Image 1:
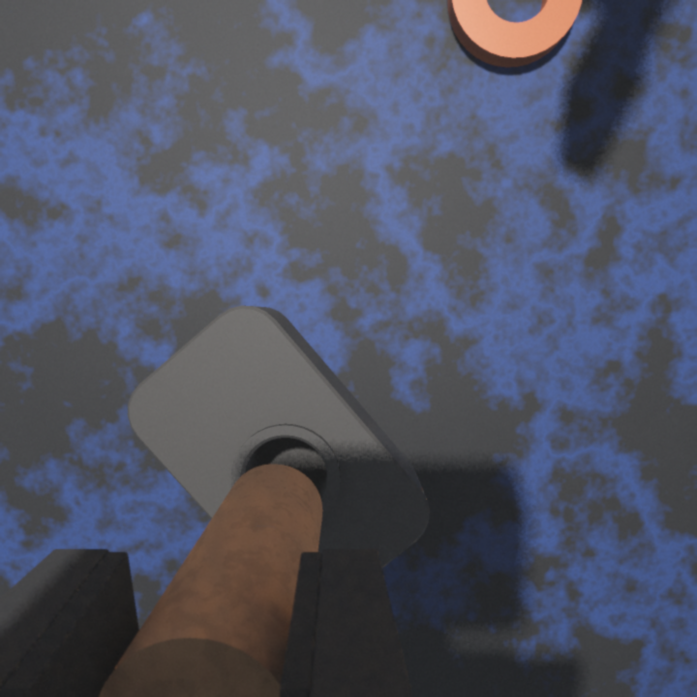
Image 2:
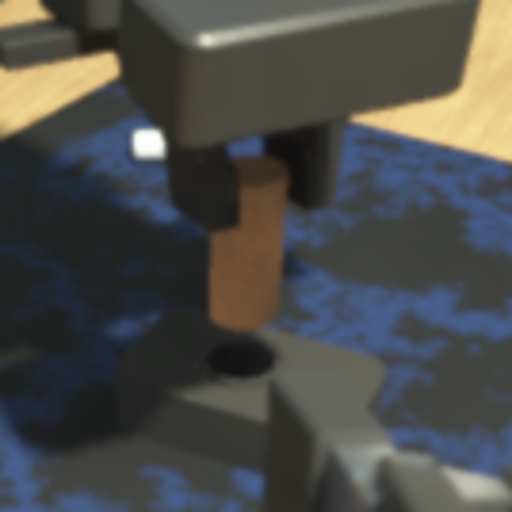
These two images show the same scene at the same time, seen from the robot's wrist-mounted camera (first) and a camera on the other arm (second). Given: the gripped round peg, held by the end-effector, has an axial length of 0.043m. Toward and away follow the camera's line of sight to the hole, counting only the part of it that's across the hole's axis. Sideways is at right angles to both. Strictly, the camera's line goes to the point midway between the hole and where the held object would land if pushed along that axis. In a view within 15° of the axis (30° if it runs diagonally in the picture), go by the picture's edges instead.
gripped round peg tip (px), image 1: (274, 510)
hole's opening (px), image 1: (285, 479)
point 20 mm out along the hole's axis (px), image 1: (269, 522)
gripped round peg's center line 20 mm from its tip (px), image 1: (250, 576)
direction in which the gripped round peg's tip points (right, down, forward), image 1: [0.00, -0.10, 1.00]
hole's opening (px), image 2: (240, 358)
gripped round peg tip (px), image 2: (243, 312)
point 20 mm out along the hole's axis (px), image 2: (244, 298)
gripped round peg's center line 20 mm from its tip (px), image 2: (246, 248)
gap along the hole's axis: 15.6 mm
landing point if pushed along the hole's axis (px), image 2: (240, 358)
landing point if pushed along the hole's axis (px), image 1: (286, 479)
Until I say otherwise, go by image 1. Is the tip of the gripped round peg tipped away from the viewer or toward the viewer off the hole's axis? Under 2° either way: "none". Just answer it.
none
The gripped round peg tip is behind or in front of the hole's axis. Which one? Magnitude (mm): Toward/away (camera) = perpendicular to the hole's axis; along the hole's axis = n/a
0.1 mm in front
